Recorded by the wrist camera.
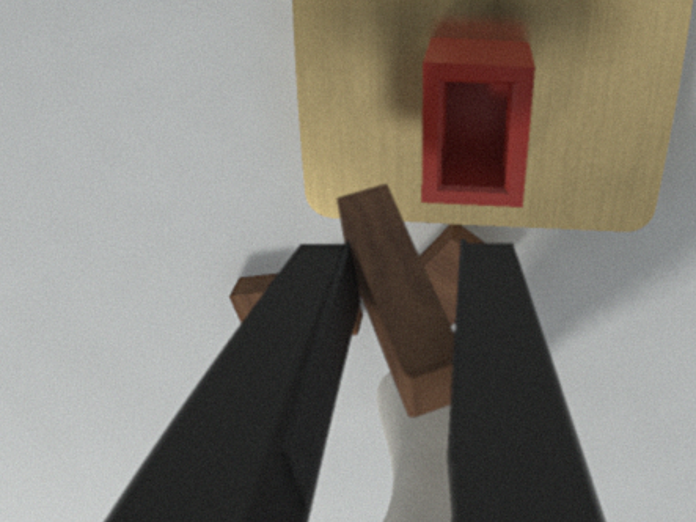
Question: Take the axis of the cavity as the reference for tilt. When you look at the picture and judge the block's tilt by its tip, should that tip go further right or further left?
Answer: The tip should go further right.

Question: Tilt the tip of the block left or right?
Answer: Right

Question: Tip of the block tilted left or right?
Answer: Left

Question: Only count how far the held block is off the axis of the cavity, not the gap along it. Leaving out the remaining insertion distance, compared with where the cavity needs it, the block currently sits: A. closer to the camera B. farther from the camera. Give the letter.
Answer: B

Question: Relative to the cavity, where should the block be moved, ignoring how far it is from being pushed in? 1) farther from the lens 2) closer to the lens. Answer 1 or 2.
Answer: 2

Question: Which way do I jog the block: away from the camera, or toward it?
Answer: toward

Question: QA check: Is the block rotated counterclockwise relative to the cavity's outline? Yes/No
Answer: Yes

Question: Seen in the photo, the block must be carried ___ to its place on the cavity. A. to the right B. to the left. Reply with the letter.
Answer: A

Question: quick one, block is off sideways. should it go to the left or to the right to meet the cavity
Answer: to the right

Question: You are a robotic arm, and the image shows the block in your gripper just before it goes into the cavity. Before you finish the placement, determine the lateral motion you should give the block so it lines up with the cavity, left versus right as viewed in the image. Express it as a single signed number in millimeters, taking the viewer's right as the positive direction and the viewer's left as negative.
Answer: +14.4 mm

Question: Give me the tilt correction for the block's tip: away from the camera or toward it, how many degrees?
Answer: Away from the camera, 18.0°

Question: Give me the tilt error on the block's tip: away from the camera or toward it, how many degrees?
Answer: Toward the camera, 18.0°

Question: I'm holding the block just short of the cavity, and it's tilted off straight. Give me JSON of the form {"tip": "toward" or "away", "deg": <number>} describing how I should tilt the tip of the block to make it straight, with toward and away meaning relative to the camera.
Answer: {"tip": "away", "deg": 18.0}
